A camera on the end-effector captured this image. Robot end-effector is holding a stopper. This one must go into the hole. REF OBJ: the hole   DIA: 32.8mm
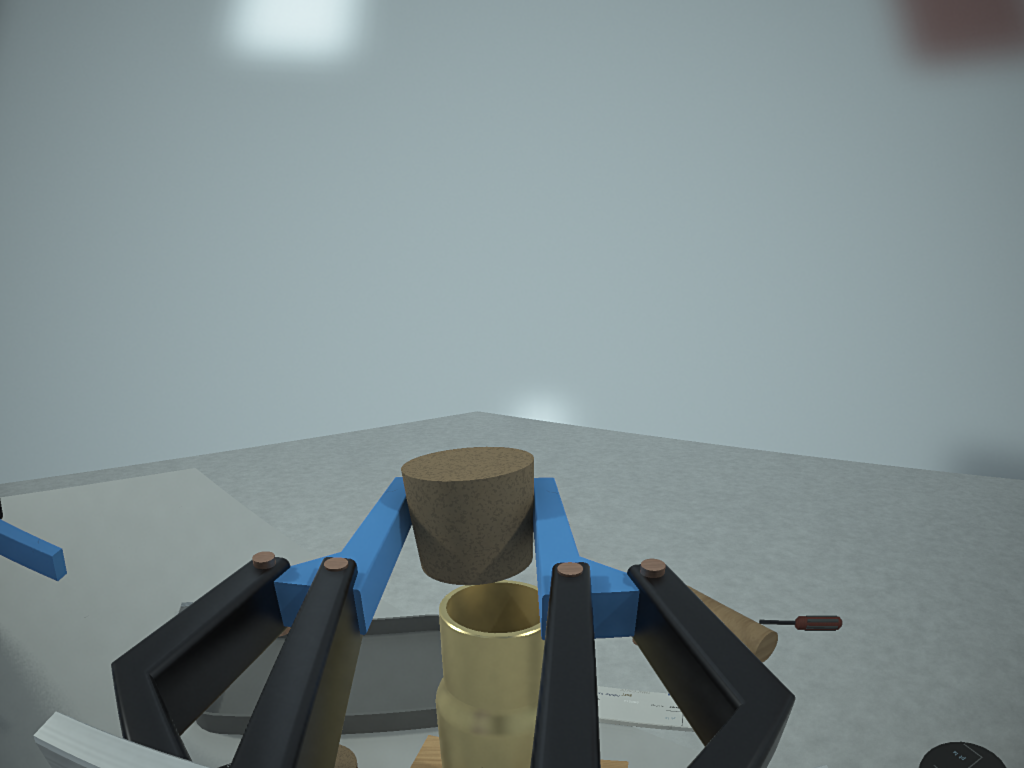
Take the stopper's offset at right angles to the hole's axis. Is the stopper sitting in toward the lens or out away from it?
in

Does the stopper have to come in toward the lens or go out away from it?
out

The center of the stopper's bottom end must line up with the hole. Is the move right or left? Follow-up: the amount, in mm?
Right, 5.9 mm

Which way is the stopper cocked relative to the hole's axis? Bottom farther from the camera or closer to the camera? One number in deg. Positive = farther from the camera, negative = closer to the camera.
0

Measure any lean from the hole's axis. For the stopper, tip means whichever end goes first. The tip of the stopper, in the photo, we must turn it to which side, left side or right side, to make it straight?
left
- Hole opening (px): (498, 605)
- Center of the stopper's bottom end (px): (477, 559)
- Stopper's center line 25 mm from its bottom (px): (468, 470)
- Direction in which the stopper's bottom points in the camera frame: [0.07, 0.99, 0.11]
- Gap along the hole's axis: 24.9 mm
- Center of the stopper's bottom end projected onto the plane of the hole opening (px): (479, 636)
